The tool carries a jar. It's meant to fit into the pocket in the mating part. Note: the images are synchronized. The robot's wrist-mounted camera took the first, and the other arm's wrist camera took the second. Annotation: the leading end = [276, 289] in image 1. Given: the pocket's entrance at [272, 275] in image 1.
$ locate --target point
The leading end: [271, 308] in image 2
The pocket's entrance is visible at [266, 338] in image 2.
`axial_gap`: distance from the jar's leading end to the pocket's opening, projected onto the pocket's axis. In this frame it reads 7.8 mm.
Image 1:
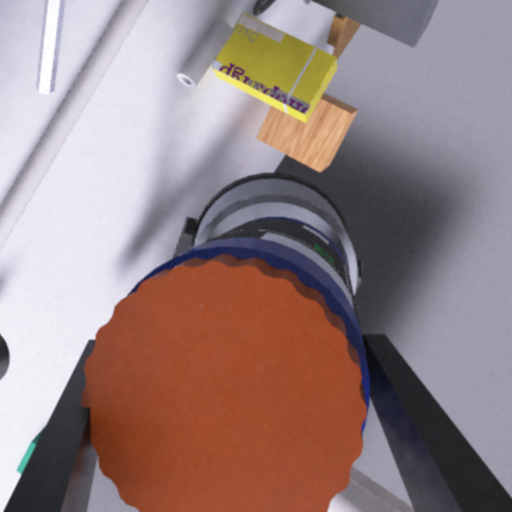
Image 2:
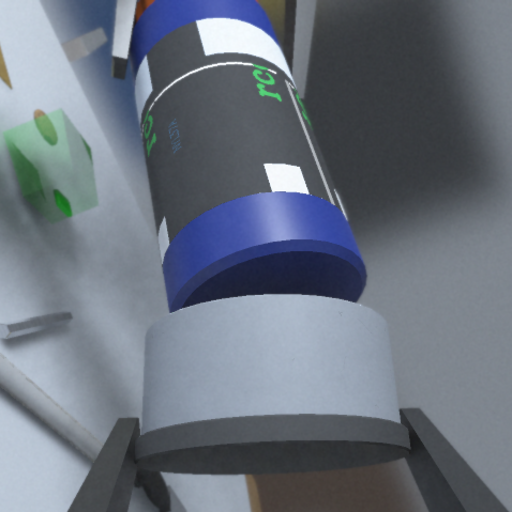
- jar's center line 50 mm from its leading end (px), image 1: [263, 316]
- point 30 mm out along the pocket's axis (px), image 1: [275, 307]
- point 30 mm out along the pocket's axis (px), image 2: [261, 240]
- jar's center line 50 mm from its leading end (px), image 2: [236, 178]
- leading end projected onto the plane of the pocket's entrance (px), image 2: [273, 335]
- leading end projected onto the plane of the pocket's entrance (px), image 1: [275, 281]
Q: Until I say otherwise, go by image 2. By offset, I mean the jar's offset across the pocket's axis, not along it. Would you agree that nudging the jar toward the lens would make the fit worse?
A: Yes
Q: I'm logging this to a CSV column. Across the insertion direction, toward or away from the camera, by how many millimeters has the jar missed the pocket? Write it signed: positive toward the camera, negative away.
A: 2.0
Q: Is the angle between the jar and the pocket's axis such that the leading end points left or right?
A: right
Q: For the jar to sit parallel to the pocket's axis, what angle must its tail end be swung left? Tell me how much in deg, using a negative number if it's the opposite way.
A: -10
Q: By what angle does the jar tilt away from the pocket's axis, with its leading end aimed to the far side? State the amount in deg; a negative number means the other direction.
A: -10
